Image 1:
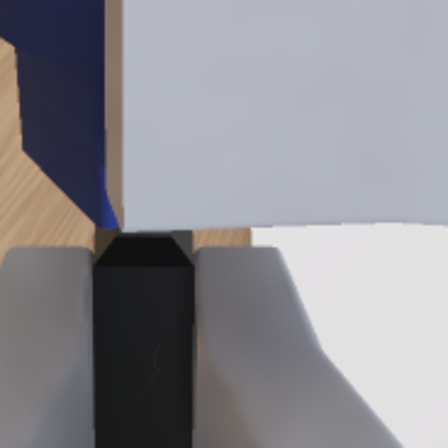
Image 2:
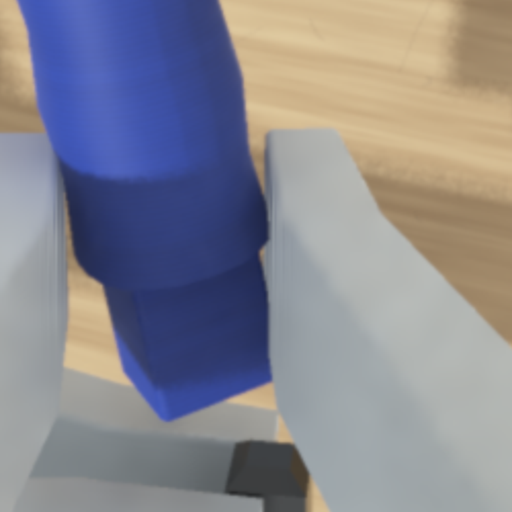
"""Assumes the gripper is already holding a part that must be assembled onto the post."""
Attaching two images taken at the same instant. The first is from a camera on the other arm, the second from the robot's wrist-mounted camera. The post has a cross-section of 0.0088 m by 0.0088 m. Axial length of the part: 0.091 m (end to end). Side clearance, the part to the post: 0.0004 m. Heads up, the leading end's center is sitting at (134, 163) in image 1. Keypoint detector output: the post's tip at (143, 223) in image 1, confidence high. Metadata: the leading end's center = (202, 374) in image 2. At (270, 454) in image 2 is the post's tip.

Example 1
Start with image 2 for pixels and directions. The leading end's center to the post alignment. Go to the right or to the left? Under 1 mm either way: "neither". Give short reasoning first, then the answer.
Leading end at (202, 374), post at (270, 454)
Gap along the axis ≈ 9.0 mm
Pushed straight on, it lands at (202, 444)
Its miss has a component of 67.3 px to the left
Scale that way ≈ 9.16 px/mm
Offset = 67.3 / 9.16 = 7.3 mm
Answer: Right
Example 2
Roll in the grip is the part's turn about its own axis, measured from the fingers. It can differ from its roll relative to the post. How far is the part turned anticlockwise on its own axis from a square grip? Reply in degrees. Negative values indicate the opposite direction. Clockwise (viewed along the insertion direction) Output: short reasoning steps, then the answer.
Across its leading end, its midline runs from (141, 397) to (261, 351)
Square in the fingers, that would run from (137, 386) to (267, 361)
So it's rolled about 20° anticlockwise
Answer: 20
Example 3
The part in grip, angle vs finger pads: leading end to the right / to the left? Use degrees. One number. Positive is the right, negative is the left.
11
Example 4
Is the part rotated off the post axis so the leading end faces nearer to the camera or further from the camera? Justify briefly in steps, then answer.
If it were straight, the part would be seen about 58° from end-on
It's seen about 61° from end-on
Its rear end leans 61 - 58 = 3° further from the camera, so its leading end points nearer to the camera
Answer: Nearer
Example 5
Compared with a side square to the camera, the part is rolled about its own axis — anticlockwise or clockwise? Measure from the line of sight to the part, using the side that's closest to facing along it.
Anticlockwise
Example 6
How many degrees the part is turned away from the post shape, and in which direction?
31° counterclockwise
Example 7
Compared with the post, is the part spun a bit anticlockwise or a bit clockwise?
anticlockwise
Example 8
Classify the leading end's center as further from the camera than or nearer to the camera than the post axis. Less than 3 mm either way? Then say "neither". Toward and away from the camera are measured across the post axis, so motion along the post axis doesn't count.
neither
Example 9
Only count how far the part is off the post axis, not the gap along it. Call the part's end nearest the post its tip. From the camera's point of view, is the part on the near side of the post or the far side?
The far side.
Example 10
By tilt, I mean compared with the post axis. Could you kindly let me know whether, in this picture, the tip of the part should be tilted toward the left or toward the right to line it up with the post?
The tip should be tilted toward the left.
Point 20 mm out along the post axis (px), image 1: (143, 5)
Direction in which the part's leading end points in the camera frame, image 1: [0.03, 0.84, 0.55]
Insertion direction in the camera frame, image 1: [0.00, 0.93, 0.37]
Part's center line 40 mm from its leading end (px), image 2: (124, 25)
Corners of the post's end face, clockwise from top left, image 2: (250, 439), (294, 443), (289, 469), (245, 465)
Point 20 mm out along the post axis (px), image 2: (272, 291)
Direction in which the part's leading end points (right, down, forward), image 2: [0.20, 0.94, 0.29]
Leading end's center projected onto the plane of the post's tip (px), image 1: (134, 262)
